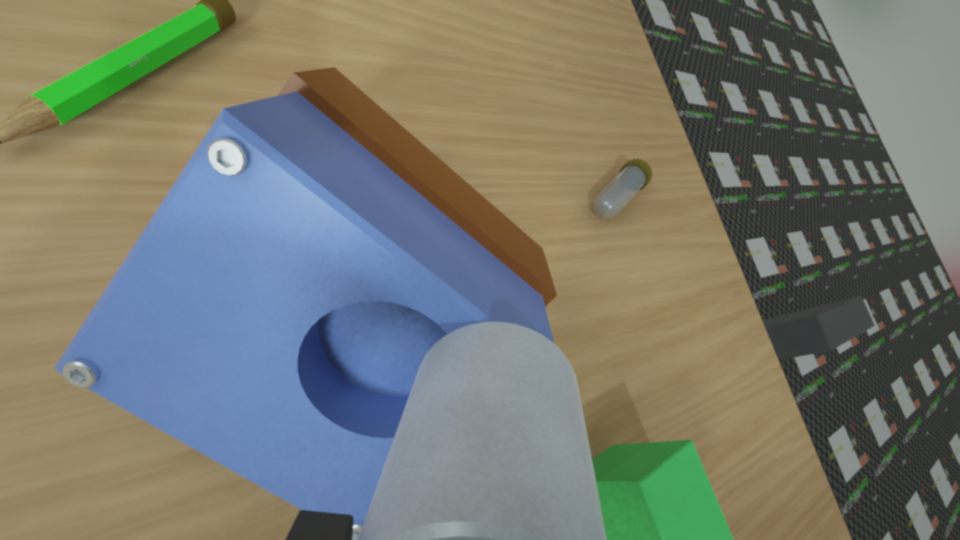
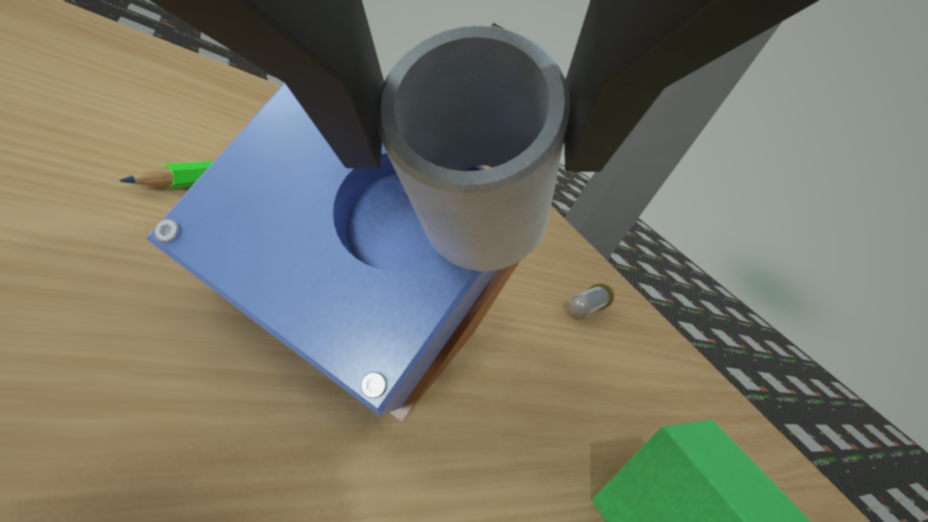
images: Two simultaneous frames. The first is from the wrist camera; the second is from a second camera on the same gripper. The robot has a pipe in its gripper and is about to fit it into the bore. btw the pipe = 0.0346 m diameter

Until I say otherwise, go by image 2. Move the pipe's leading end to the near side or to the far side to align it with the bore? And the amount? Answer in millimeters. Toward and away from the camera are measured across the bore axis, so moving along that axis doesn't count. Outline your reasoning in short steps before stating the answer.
Image 2: leading end at (484, 210), bore at (395, 209)
Image 1: leading end at (496, 395), bore at (380, 374)
Let g be the gap along the axis, d the offset away from image 2's camera, and s the offset to the right in image 2
s ≈ 24.2 mm
In image 2 it looks -9.4 mm out along the axis: 0.38 g + 0.9 d - 0.22 s = -9.4
In image 1 it looks -2.1 mm out along the axis: 0.61 g - 0.74 d - 0.29 s = -2.1
Solving: g = 1.7 mm, d = -5.2 mm
=> 5.2 mm to the far side

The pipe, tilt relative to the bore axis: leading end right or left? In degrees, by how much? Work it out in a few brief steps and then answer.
Leading end at (484, 210)
30 mm back along its center line: (477, 155)
If it were straight, that would be at (489, 161)
The difference has a component of 10.0 px left
At about 4.65 px/mm, that's 10.0 / 4.65 = 2.2 mm
Its rear end leans asin(2.2 / 30) = 4° that way, so its leading end points right
=> 4° right

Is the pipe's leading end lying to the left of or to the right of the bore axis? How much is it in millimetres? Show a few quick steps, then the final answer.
Leading end at (484, 210), bore at (395, 209)
Gap along the axis ≈ 1.8 mm
Pushed straight in, it lands at (484, 212)
Its miss has a component of 87.2 px right
Scale that way ≈ 3.6 px/mm
Offset = 87.2 / 3.6 = 24.2 mm
=> 24.2 mm right

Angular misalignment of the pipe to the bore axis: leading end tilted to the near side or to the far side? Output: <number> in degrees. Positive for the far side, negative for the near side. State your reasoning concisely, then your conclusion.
If it were straight, the pipe would be seen about 20° from end-on
It's seen about 23° from end-on
Its rear end leans 23 - 20 = 3° to the far side, so its leading end points to the near side
=> -3
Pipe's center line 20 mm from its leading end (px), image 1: (490, 462)
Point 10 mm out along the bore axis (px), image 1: (371, 405)
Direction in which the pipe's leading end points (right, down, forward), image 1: [0.08, -0.35, 0.93]
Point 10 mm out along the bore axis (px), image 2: (389, 195)
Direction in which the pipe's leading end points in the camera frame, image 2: [0.09, 0.29, 0.95]
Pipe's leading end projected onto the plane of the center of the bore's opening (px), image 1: (495, 389)

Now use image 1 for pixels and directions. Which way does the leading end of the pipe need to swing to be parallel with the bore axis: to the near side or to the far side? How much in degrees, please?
3° to the near side

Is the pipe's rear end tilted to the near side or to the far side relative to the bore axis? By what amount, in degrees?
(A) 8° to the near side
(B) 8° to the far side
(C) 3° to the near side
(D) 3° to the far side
C
